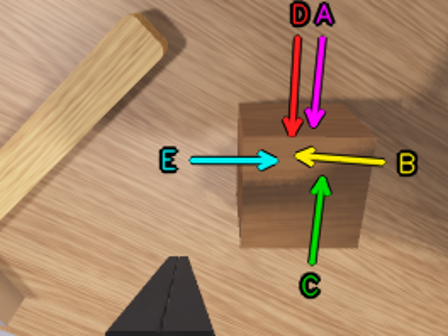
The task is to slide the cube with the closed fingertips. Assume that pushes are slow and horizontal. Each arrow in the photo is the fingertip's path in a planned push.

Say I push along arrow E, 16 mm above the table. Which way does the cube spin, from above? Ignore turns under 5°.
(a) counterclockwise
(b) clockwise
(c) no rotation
c
